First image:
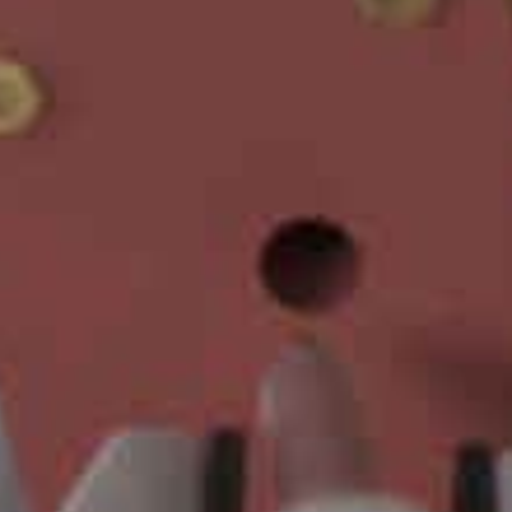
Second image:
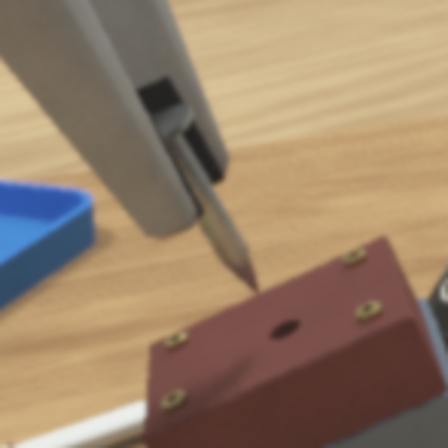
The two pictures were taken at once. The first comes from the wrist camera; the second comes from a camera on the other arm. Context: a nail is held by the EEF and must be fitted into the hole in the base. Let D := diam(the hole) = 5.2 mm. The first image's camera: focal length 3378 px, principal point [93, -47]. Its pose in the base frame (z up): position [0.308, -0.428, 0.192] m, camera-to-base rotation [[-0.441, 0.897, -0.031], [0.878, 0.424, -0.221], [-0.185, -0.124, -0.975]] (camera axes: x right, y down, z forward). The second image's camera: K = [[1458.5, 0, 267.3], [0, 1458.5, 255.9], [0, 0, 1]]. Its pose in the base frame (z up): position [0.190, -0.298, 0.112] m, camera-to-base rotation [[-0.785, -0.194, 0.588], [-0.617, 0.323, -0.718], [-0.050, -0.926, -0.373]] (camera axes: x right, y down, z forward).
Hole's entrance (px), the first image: [310, 266]
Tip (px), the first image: [299, 337]
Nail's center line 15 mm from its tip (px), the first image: [323, 467]
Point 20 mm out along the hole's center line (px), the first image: [303, 423]
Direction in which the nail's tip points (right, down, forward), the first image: [-0.01, -0.27, 0.96]
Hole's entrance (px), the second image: [284, 329]
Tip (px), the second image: [257, 292]
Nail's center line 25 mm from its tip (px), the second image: [172, 153]
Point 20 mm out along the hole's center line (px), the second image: [223, 215]
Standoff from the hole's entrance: 7 mm
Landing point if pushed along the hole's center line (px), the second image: [278, 330]
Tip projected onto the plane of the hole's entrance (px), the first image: [301, 287]

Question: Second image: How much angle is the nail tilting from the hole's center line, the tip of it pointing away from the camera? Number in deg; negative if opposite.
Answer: 4

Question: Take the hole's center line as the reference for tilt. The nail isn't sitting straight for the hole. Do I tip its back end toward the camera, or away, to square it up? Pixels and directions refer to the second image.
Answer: Away

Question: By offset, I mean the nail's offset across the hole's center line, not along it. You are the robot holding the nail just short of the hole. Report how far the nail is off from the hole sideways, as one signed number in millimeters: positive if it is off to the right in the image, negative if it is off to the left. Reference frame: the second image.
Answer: -1 mm

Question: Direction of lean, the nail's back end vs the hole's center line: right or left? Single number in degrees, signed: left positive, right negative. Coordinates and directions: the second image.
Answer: 3

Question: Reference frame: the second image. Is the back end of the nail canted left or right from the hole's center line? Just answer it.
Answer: Left

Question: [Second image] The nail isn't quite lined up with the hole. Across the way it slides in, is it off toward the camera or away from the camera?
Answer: away

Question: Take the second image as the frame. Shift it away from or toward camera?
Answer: Toward
